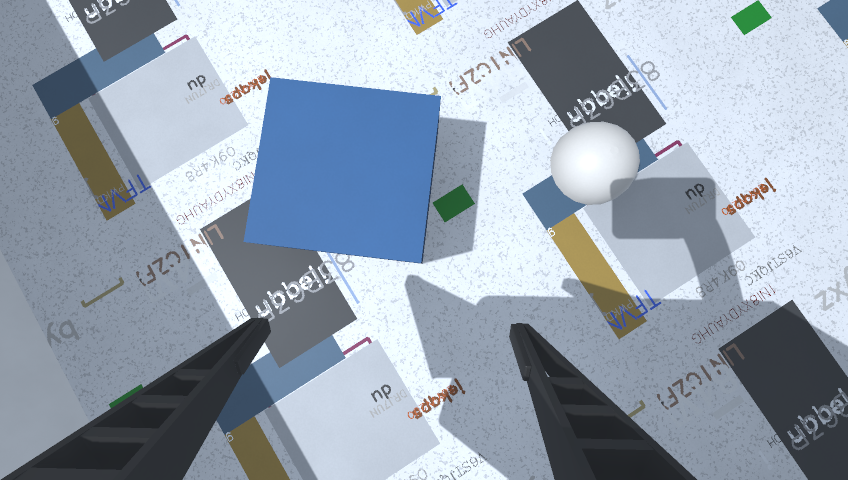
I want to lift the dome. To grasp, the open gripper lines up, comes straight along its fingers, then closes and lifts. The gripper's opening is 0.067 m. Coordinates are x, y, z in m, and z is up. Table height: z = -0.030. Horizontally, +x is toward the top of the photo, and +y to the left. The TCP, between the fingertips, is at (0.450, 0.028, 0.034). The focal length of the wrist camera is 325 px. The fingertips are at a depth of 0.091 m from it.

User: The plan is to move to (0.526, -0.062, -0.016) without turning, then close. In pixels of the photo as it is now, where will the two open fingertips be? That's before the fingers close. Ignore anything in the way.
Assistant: (529, 132) and (678, 134)

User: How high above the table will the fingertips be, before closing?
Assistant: 0.014 m

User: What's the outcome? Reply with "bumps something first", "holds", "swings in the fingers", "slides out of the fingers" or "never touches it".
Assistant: slides out of the fingers
